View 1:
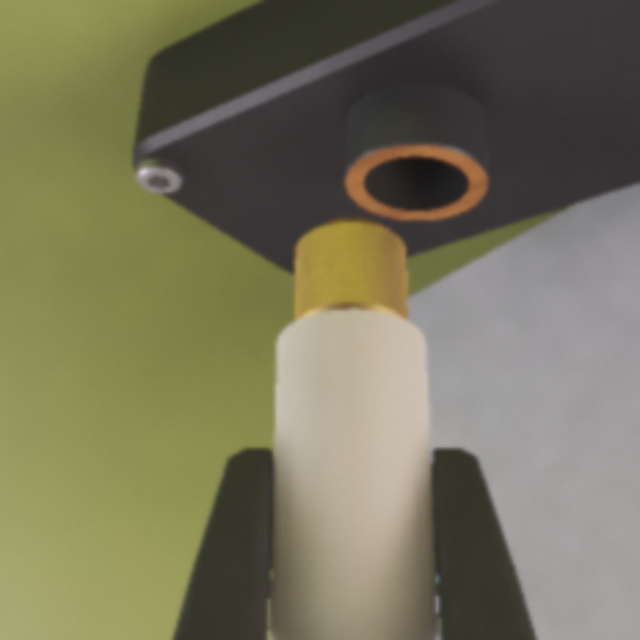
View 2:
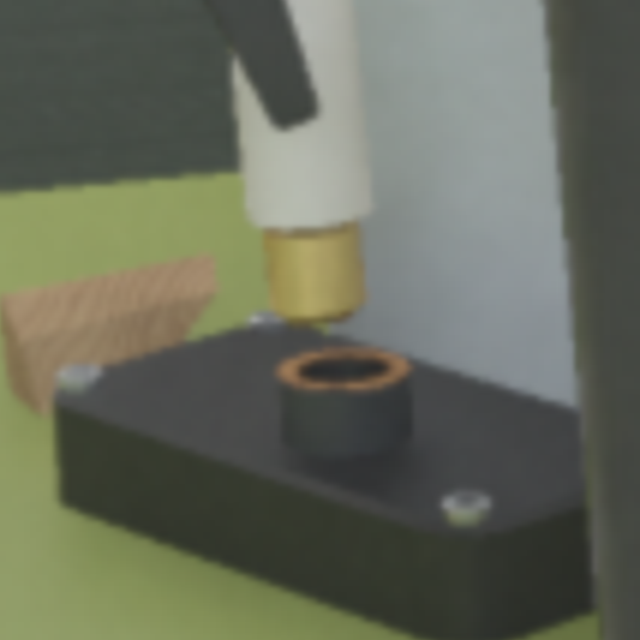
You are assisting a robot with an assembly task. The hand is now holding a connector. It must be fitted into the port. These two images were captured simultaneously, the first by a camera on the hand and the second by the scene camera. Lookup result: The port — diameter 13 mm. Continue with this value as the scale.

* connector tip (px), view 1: [350, 238]
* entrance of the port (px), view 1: [416, 184]
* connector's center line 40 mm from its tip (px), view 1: [353, 580]
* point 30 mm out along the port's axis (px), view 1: [414, 414]
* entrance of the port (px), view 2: [343, 369]
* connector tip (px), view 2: [319, 317]
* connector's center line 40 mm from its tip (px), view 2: [291, 16]
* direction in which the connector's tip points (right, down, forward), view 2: [0.09, 0.98, 0.16]
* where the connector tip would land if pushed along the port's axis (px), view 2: [323, 389]
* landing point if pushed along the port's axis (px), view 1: [353, 168]
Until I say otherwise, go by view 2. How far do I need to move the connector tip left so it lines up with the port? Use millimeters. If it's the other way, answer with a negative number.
-2.8
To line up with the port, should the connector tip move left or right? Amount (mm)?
right, 2.8 mm
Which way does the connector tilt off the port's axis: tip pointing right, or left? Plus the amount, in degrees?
right, 3°
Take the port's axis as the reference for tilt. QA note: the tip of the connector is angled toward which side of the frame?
Right
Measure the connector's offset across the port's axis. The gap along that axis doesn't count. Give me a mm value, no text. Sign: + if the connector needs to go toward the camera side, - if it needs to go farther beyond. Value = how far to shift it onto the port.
-7.9
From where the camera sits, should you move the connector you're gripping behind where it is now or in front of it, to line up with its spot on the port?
Behind
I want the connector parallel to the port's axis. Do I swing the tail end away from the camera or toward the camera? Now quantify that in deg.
toward, 2°
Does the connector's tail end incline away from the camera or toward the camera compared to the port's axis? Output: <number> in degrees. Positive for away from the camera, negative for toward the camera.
2
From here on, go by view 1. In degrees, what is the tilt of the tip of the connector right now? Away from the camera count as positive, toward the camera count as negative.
+3°
